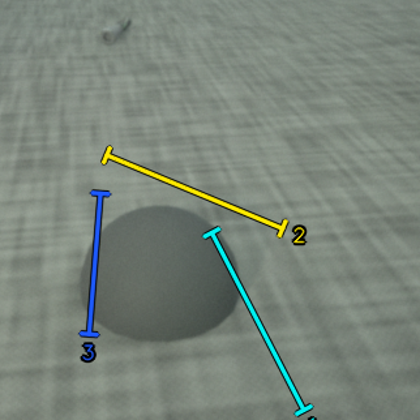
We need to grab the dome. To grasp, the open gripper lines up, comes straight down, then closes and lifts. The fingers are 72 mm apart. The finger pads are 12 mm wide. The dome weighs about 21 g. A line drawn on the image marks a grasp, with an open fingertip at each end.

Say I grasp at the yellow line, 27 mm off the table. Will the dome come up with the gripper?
No
